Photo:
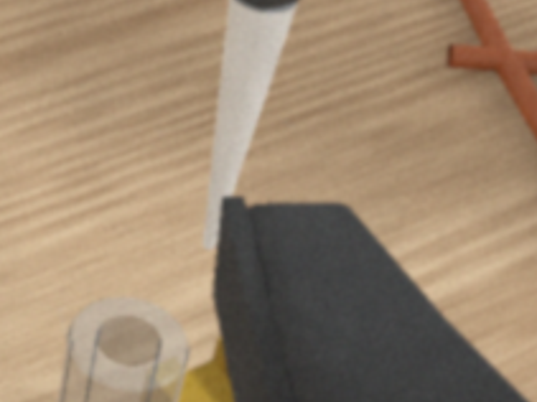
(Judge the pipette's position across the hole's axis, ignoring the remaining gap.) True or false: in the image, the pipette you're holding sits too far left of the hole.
False

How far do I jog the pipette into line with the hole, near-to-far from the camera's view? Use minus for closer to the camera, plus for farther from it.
-3.3 mm

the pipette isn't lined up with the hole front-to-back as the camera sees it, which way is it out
back, away from the camera

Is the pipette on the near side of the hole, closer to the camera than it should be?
No
